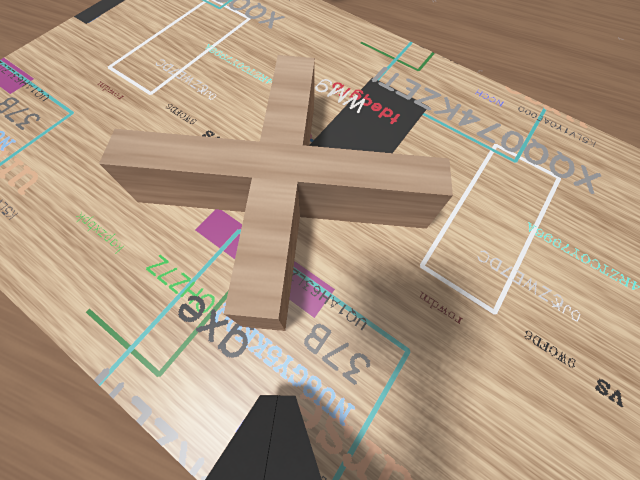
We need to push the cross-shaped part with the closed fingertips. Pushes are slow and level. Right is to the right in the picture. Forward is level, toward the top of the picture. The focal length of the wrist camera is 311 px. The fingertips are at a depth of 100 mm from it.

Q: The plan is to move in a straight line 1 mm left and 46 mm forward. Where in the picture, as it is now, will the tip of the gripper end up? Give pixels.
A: (283, 269)

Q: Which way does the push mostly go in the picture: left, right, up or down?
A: up

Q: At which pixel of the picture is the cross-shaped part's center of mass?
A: (281, 182)

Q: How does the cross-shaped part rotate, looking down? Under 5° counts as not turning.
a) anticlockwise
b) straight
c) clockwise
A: b
